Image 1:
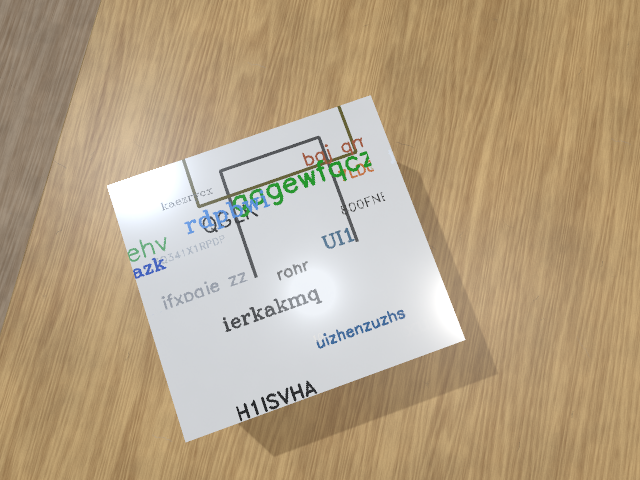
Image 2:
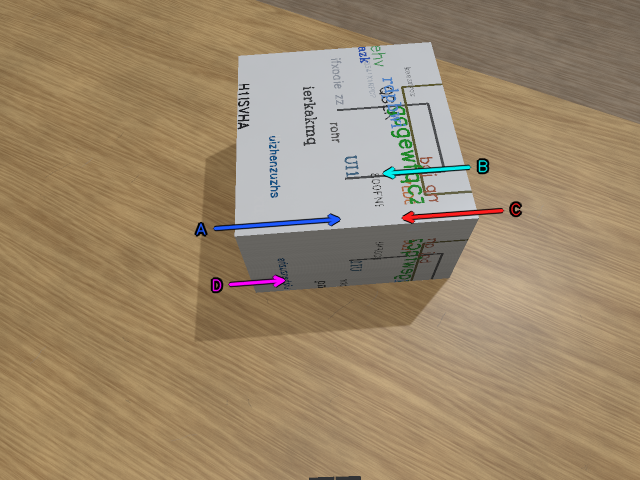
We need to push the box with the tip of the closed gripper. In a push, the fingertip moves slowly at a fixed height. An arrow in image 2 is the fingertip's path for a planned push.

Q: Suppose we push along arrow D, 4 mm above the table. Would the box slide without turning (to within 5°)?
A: No
